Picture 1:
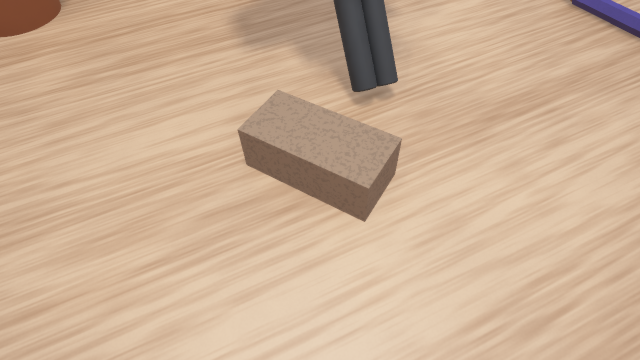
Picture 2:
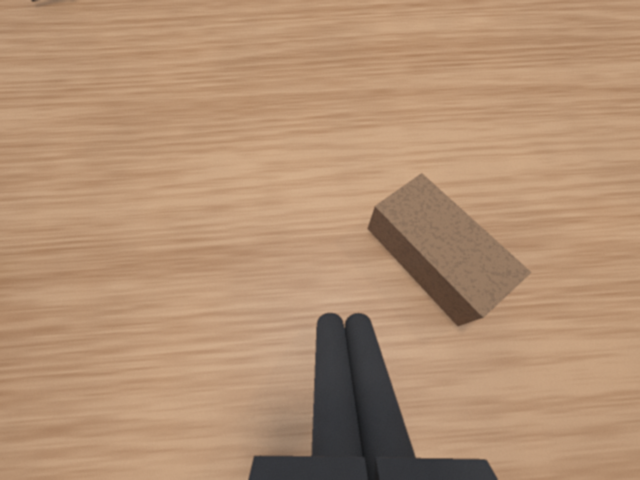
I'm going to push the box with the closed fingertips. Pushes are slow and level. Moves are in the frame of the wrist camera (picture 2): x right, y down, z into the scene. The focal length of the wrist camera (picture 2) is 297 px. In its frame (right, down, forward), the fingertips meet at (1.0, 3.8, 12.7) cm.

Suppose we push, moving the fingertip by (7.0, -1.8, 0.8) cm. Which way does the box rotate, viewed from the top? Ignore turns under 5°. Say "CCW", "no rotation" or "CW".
CCW

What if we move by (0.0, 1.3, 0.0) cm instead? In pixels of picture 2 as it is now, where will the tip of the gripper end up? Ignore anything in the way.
(343, 359)

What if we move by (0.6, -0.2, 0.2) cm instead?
(356, 322)

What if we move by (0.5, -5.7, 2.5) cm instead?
(350, 201)

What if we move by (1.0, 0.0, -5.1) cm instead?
(397, 387)
